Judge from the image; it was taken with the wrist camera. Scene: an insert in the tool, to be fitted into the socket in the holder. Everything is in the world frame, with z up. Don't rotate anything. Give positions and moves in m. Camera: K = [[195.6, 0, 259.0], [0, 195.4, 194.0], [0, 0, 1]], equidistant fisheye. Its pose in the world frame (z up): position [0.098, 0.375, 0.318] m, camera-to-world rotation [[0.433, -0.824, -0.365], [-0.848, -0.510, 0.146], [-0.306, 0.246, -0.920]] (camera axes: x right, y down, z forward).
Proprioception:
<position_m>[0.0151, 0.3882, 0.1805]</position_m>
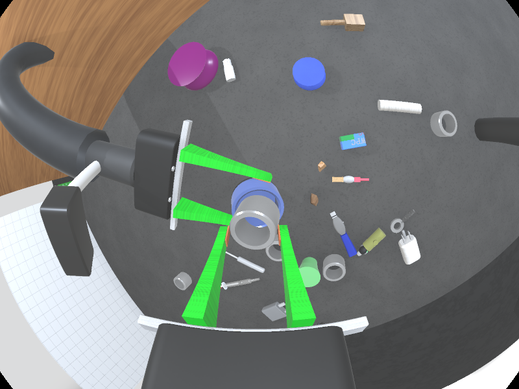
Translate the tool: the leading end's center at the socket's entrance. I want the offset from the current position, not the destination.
[-0.0001, 0.0028, -0.0063]
